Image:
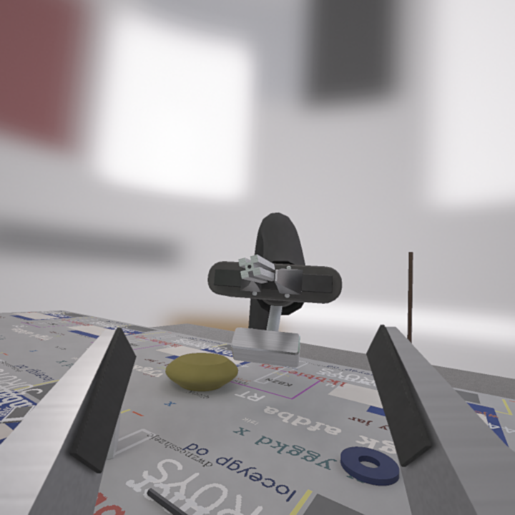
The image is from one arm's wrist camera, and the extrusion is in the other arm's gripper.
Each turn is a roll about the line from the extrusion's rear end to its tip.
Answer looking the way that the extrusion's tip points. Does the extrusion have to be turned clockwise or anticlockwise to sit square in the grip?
anticlockwise

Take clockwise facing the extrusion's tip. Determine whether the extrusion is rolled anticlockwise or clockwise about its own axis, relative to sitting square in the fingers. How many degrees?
anticlockwise, 16°

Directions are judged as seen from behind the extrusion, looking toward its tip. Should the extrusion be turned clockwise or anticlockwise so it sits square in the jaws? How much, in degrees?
anticlockwise, 16°

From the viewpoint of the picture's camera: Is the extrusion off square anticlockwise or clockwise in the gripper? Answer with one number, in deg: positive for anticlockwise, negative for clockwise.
16
